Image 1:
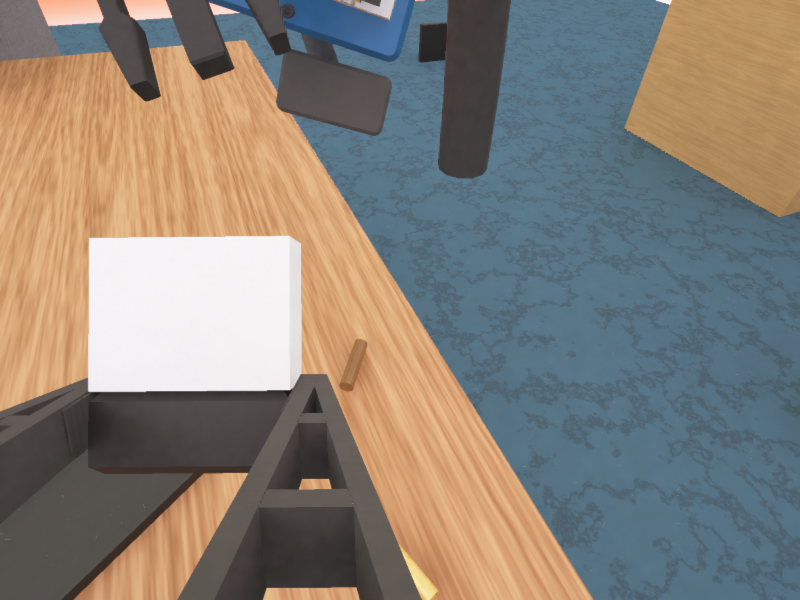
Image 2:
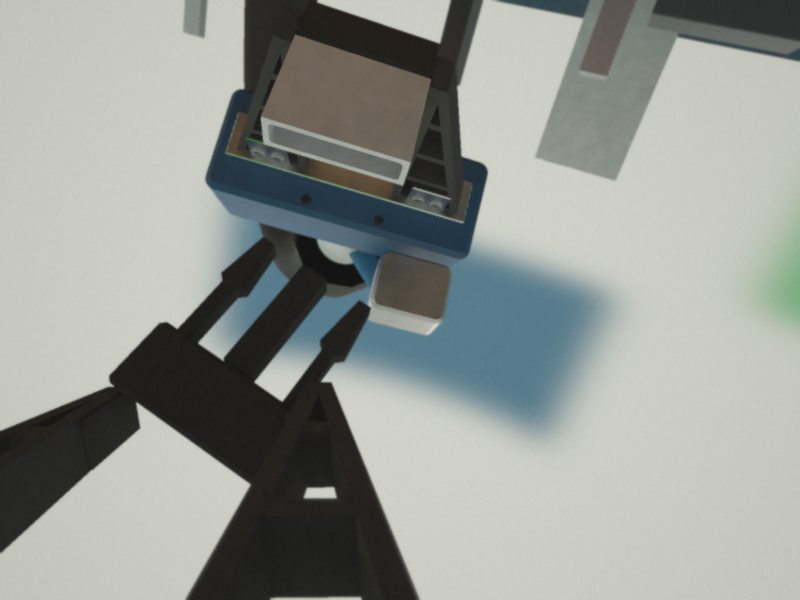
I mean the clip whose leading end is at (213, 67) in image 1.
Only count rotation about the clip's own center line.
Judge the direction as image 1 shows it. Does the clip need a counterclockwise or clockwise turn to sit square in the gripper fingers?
Clockwise

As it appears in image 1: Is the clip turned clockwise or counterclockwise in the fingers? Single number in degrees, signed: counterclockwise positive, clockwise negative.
12

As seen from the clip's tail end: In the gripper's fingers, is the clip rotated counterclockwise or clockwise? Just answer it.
Clockwise
